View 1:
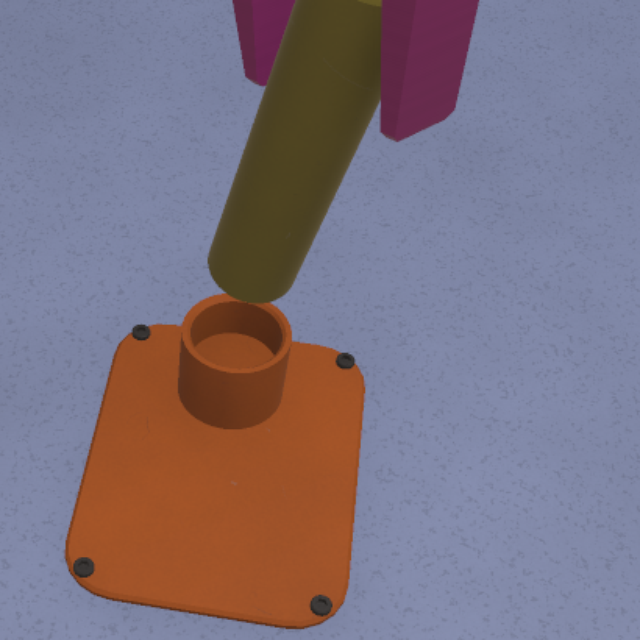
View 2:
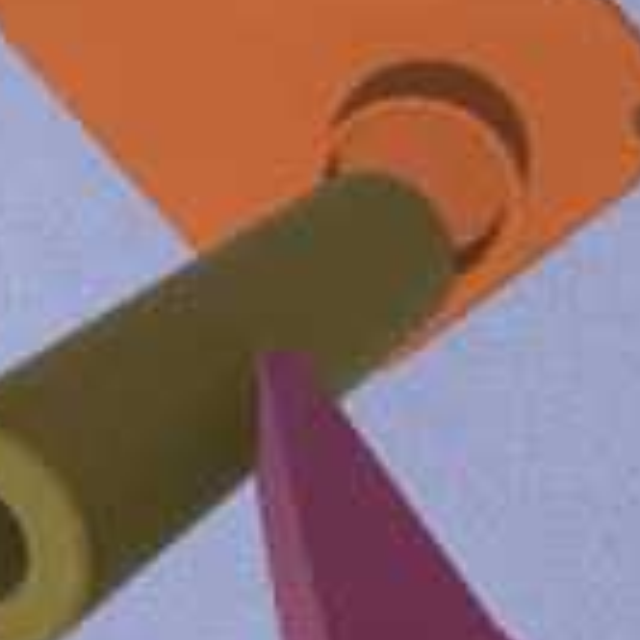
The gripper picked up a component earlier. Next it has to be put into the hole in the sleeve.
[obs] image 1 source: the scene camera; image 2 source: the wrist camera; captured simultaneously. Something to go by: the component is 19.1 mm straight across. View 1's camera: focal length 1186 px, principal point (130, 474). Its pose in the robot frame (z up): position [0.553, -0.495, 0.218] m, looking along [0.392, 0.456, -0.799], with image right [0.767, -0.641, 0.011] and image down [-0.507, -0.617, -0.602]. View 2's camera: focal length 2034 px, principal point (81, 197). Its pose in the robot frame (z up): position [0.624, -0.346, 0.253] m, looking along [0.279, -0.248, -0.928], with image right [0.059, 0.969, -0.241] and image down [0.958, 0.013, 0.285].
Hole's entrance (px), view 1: (236, 331)
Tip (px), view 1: (252, 265)
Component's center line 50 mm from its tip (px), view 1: (318, 101)
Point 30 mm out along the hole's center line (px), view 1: (248, 230)
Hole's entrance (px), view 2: (413, 201)
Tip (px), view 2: (370, 257)
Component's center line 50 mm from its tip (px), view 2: (162, 406)
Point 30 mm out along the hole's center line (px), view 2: (386, 284)
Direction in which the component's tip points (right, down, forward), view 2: [0.48, -0.23, 0.85]
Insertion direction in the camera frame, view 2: [0.24, -0.28, 0.93]
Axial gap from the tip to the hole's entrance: 23 mm
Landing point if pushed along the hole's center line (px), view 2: (391, 197)
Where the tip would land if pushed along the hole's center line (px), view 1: (242, 339)

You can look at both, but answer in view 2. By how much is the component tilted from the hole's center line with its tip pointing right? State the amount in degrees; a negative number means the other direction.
+15

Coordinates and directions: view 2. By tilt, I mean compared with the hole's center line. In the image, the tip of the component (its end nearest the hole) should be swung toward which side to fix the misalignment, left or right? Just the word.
left
